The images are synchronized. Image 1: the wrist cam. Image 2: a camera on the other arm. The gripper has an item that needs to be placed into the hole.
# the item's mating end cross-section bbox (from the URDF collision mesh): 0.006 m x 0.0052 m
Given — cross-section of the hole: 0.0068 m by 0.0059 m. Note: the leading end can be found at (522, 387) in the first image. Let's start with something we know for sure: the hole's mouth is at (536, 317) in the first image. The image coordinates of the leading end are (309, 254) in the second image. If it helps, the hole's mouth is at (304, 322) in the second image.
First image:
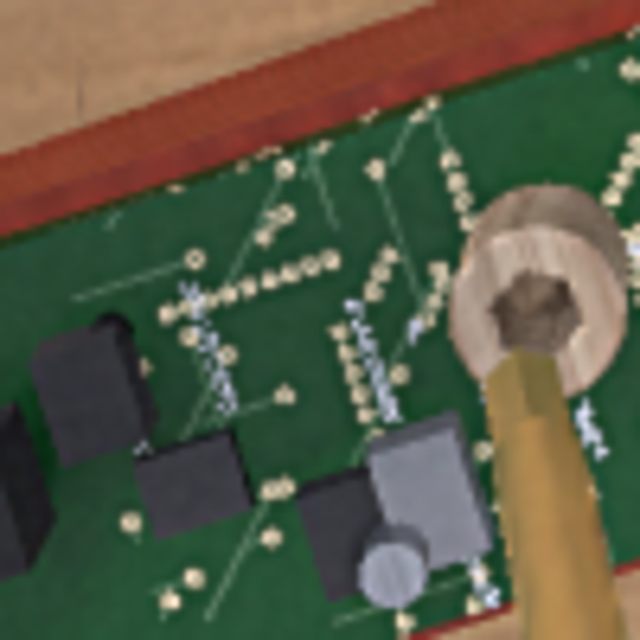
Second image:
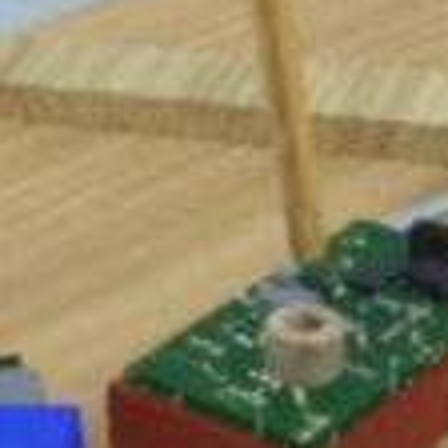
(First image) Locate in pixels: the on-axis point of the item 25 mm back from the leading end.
(565, 594)
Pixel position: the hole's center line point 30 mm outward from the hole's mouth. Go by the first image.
(492, 540)
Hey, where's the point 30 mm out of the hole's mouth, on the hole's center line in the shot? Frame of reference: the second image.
(311, 143)
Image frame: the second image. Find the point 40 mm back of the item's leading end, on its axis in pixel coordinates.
(272, 7)
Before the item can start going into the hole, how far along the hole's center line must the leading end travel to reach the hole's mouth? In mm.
12.4 mm
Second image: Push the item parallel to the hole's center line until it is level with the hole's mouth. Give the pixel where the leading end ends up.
(307, 324)
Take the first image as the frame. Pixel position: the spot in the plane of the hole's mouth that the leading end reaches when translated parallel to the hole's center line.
(539, 305)
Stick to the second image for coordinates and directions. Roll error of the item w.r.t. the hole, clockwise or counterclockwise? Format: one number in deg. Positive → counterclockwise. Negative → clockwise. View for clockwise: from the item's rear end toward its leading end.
-6
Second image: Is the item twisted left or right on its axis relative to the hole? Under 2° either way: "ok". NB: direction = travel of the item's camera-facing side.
Left
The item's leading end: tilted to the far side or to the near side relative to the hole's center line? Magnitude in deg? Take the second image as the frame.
Far side, 6°
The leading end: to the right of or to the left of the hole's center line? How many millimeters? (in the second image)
Right, 0.4 mm
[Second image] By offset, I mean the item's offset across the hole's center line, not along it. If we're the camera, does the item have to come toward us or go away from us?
away from us
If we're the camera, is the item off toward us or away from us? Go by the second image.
toward us
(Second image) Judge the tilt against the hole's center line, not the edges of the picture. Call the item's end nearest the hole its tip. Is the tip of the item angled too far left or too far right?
Too far right
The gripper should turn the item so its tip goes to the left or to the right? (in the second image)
So the tip goes to the left.
